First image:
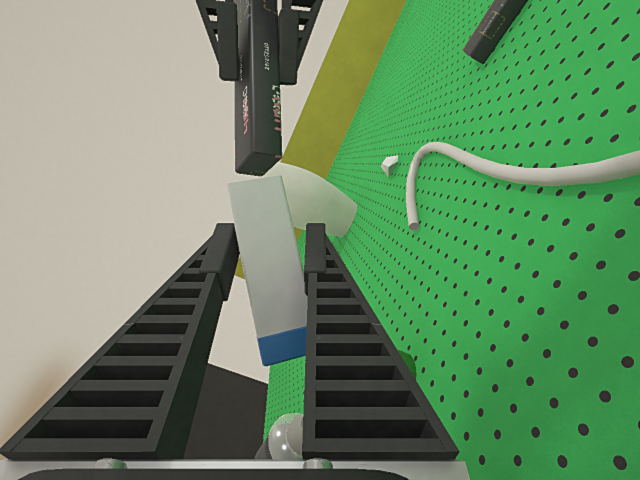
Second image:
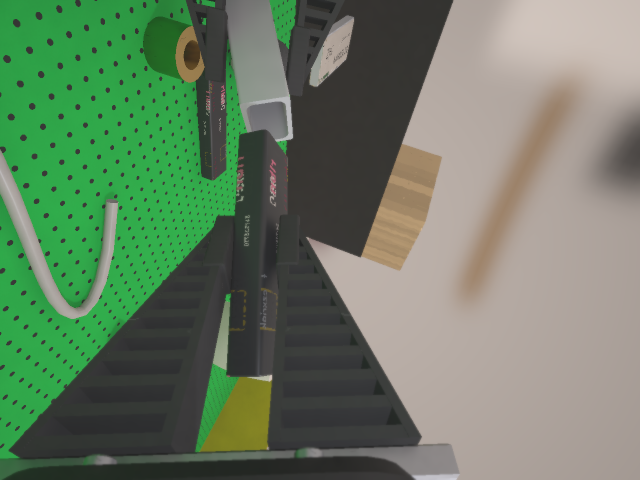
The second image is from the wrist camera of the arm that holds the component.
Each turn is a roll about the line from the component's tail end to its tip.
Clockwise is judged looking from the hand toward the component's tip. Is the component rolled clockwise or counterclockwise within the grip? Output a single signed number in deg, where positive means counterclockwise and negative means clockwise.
+18

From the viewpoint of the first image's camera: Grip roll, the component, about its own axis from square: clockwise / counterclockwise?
clockwise
